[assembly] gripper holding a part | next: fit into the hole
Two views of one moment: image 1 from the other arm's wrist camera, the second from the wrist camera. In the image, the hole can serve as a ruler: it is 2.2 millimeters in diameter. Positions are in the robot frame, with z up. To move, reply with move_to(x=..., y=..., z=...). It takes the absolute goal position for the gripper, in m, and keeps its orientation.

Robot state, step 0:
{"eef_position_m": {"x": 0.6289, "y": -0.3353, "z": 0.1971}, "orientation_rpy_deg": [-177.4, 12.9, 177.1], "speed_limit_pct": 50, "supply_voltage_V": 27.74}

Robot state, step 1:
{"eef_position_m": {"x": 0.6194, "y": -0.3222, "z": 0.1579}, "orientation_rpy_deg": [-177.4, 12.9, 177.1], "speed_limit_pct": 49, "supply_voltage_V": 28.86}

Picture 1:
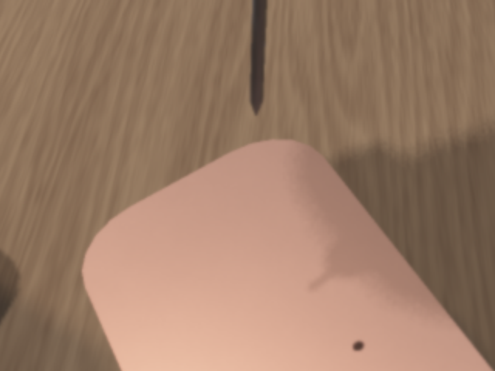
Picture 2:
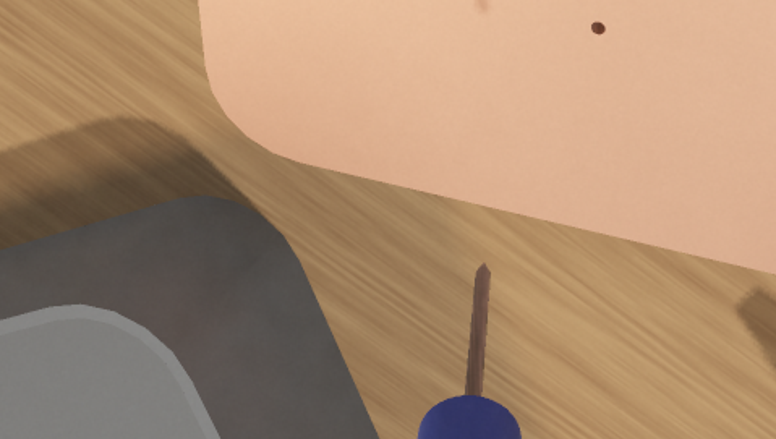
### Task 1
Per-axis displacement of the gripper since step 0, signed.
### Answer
{"x": -0.0095, "y": 0.0131, "z": -0.0392}
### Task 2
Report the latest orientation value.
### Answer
[-177.4, 12.9, 177.1]
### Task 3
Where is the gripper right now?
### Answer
{"x": 0.6194, "y": -0.3222, "z": 0.1579}
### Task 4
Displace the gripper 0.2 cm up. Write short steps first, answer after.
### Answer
Now at {"x": 0.6194, "y": -0.3222, "z": 0.1579}
Move by {"x": 0.0000, "y": 0.0000, "z": 0.0020}
x: 0.6194 + 0.0000 = 0.6194
y: -0.3222 + 0.0000 = -0.3222
z: 0.1579 + 0.0020 = 0.1599
So: move_to(x=0.6194, y=-0.3222, z=0.1599)
